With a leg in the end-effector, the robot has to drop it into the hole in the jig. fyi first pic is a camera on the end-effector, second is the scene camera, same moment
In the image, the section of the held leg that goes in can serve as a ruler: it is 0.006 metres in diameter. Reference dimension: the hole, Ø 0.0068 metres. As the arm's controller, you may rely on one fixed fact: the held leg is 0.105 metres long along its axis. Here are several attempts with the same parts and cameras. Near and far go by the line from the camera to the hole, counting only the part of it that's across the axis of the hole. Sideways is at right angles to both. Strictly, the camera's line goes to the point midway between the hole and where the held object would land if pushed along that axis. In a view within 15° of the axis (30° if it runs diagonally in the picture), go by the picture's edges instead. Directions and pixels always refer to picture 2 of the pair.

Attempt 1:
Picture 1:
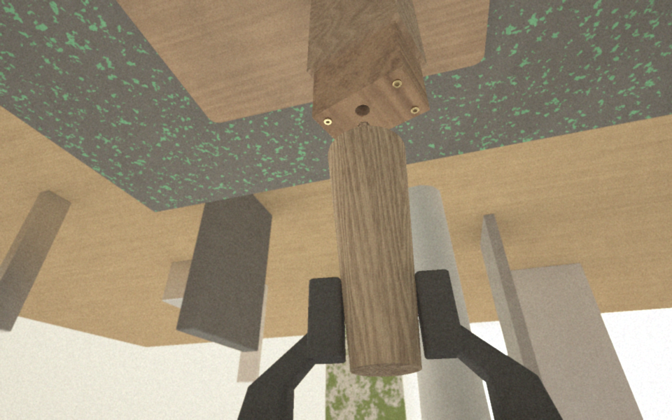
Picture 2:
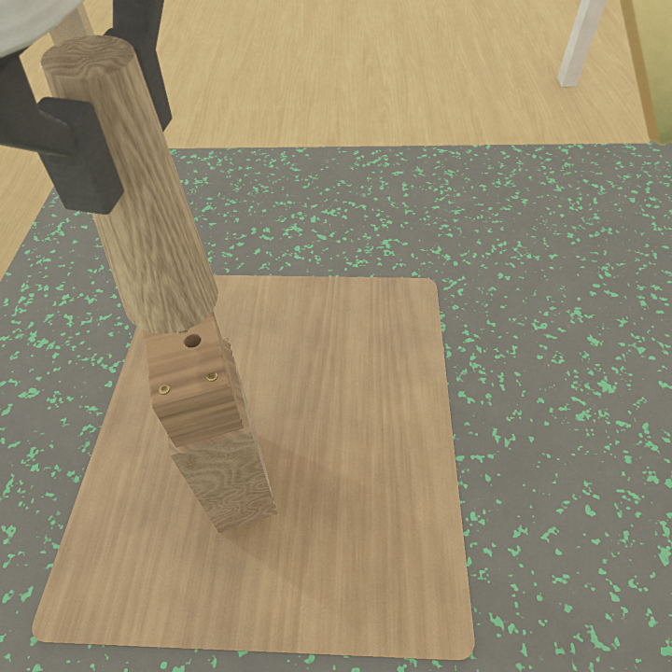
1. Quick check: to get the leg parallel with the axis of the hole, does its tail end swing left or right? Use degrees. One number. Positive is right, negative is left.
-2
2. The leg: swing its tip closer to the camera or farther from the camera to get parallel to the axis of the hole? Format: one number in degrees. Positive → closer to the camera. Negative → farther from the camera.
3

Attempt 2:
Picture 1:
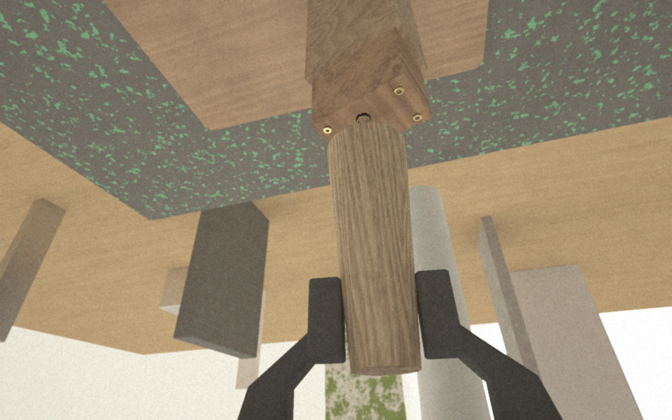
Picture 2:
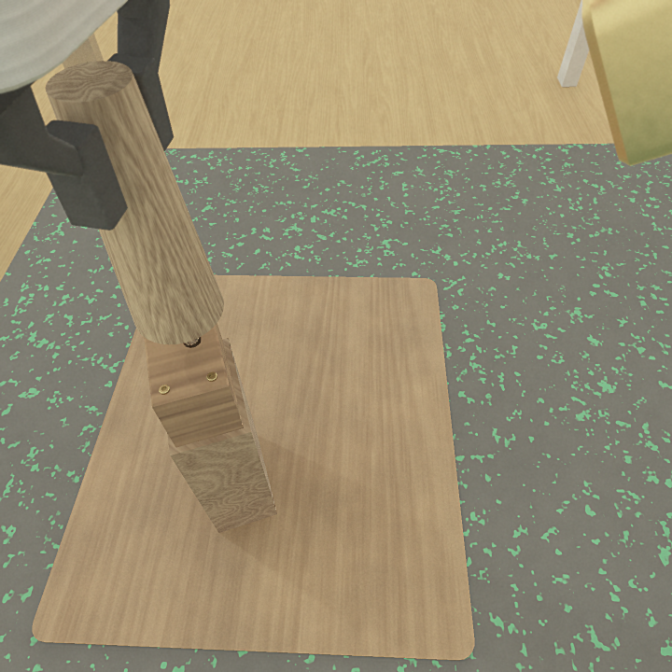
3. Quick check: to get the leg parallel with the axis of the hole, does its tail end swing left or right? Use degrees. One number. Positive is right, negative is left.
0
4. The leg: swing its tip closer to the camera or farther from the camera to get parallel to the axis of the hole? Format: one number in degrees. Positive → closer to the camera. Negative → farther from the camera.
0

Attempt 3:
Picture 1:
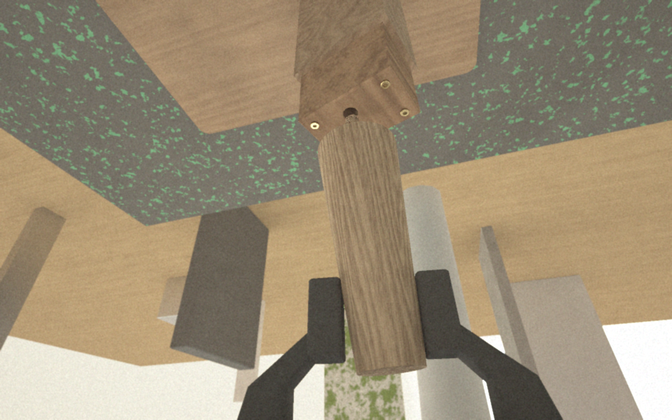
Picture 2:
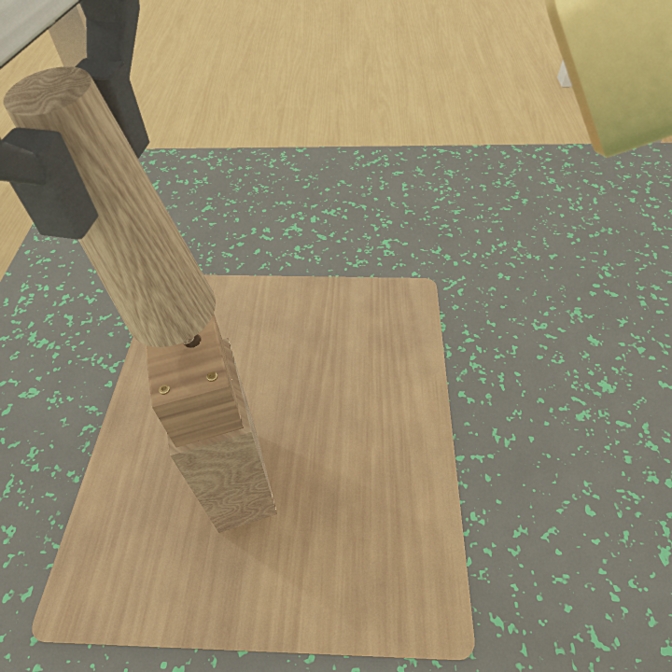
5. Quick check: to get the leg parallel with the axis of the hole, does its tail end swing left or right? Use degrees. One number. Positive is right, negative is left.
5
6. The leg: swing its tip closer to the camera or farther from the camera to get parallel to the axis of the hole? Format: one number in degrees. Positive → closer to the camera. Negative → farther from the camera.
1

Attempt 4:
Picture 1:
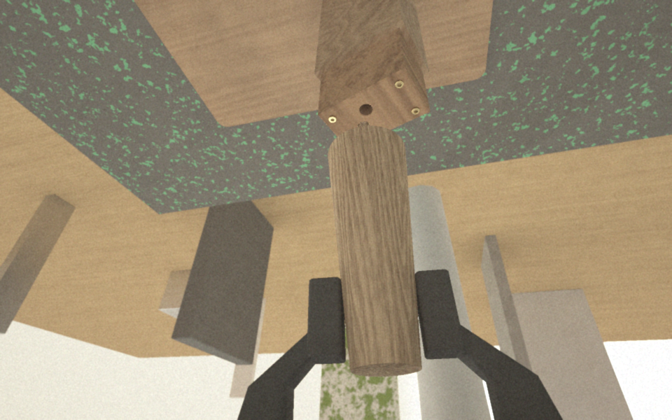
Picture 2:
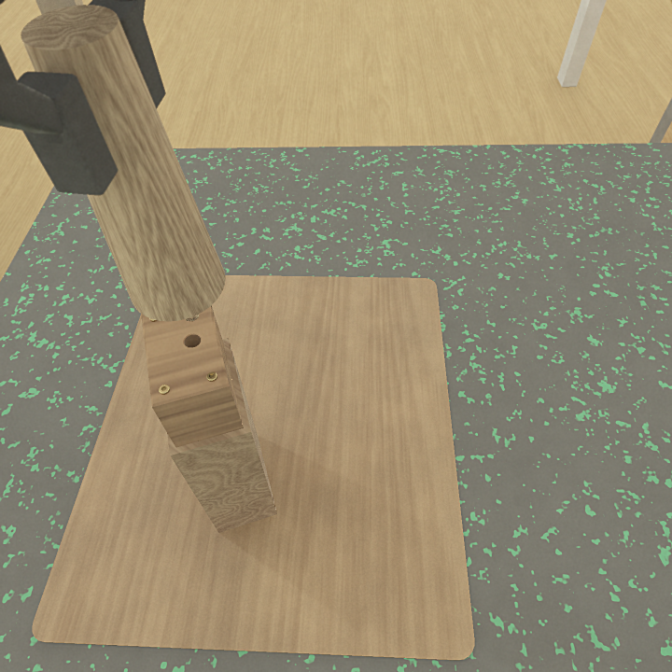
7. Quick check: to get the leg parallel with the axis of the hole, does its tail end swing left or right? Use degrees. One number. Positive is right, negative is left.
2
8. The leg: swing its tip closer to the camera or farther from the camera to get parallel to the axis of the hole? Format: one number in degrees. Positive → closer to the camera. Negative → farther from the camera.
2

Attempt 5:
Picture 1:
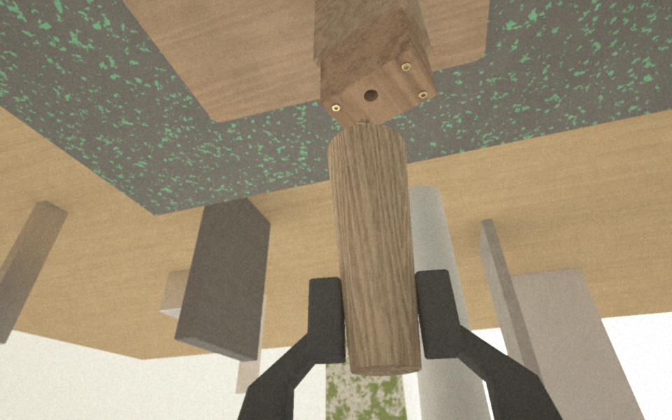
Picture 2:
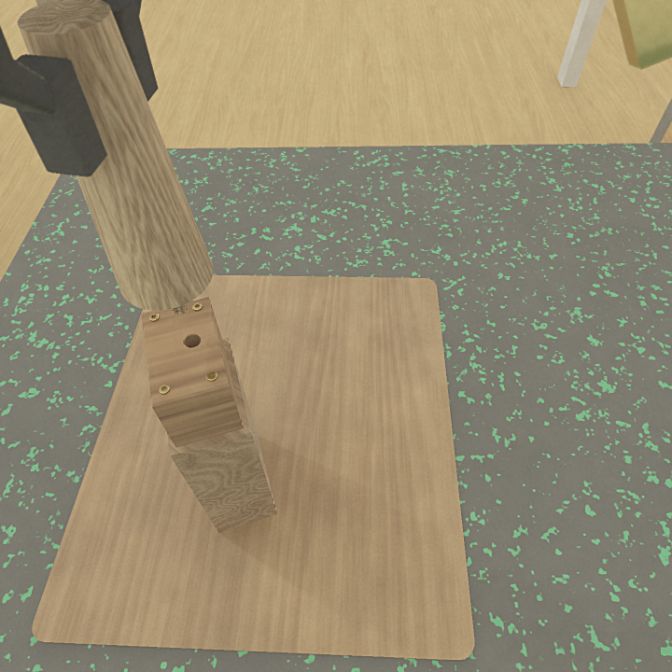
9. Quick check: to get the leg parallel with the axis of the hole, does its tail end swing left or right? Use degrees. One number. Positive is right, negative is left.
0
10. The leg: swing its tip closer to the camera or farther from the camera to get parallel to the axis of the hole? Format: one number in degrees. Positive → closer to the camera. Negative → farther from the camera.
0

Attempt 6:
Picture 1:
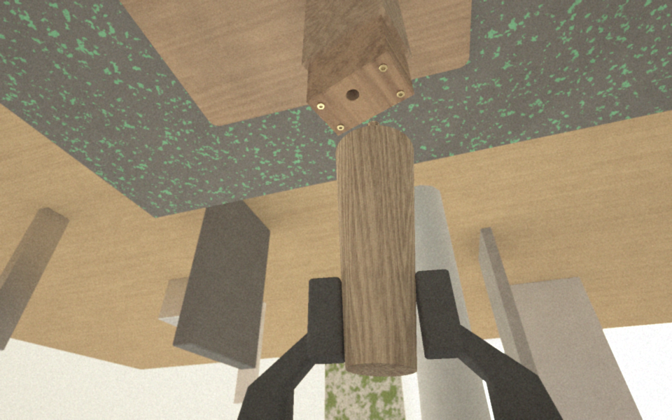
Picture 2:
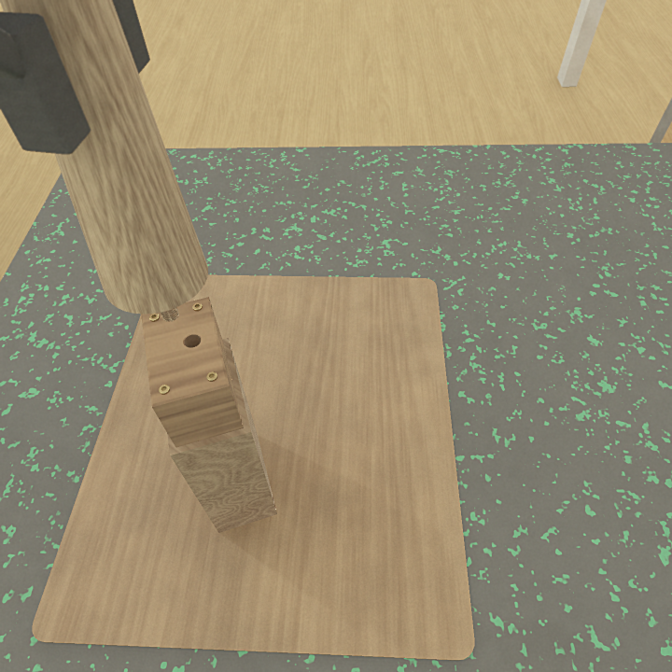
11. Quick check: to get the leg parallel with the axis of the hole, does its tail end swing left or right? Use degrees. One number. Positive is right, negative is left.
-2
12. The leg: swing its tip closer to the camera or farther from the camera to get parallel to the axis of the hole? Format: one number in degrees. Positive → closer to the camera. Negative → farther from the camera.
-2
